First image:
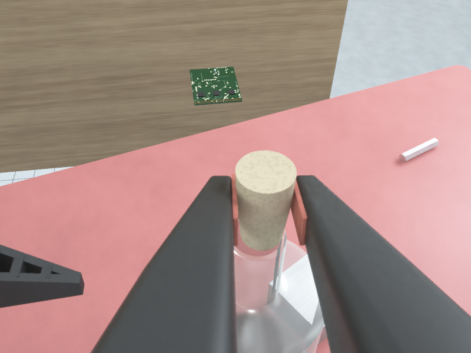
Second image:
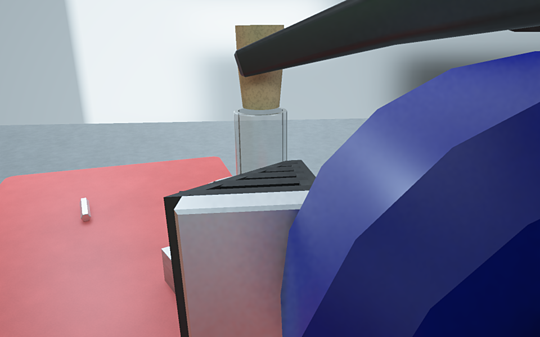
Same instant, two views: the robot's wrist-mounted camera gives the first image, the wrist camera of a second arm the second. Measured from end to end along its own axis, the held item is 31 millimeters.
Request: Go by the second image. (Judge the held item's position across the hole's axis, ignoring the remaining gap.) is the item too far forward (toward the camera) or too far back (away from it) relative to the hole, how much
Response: too far back, 1.6 mm
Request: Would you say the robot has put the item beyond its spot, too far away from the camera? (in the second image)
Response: Yes
